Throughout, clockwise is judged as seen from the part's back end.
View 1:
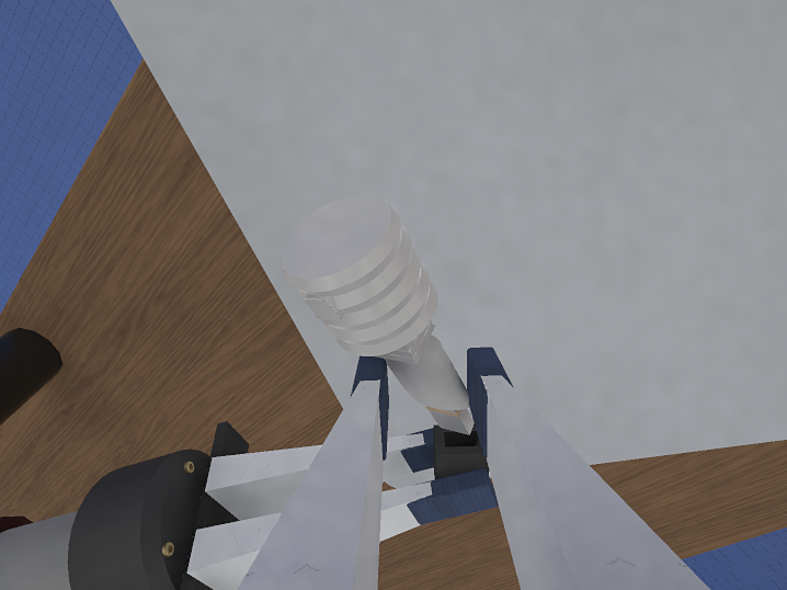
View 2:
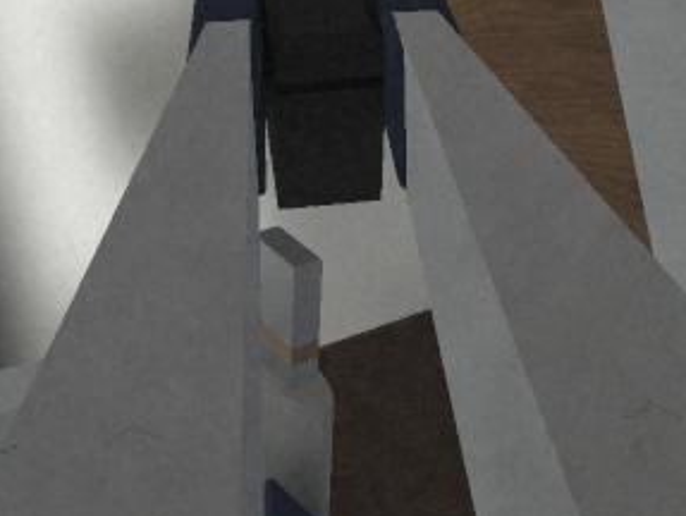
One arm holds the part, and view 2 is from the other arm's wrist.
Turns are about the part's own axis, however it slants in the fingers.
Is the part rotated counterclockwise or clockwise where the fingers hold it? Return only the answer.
clockwise
